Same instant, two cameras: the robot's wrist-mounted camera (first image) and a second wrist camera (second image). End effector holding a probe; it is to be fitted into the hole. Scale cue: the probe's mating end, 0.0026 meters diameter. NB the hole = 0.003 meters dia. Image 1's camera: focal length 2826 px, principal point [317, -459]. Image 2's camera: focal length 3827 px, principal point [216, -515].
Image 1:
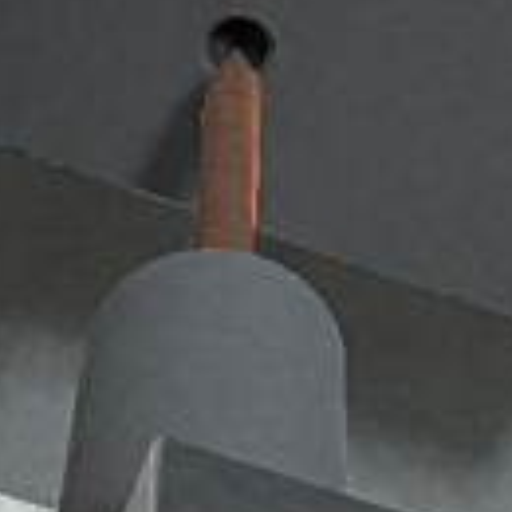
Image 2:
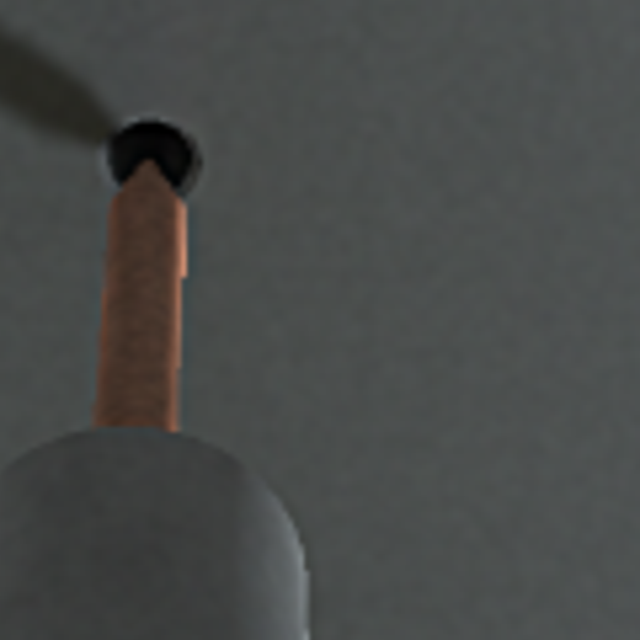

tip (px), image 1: [236, 52]
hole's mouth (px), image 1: [237, 50]
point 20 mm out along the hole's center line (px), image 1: [221, 276]
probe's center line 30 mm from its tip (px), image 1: [209, 424]
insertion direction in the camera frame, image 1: [0.01, -0.28, 0.96]
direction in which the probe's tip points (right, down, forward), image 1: [0.01, -0.28, 0.96]
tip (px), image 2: [148, 164]
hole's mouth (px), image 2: [149, 162]
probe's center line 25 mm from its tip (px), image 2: [129, 561]
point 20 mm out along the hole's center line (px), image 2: [134, 467]
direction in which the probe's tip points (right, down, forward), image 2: [0.01, -0.28, 0.96]
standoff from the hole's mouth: 0 mm
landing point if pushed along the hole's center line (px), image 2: [148, 162]
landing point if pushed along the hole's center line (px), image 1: [236, 51]

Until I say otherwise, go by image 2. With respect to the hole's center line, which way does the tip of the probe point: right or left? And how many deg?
0 degrees

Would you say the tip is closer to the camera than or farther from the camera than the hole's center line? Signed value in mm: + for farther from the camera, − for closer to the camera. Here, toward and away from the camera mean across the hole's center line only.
0

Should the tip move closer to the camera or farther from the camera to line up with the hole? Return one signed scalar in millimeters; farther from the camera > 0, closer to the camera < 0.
0
